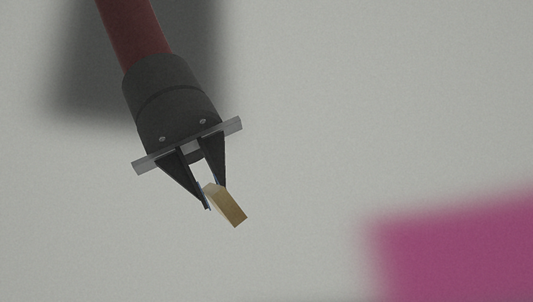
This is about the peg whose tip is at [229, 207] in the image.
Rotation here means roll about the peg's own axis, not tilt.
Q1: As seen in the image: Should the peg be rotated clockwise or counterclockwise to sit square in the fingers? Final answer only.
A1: Clockwise
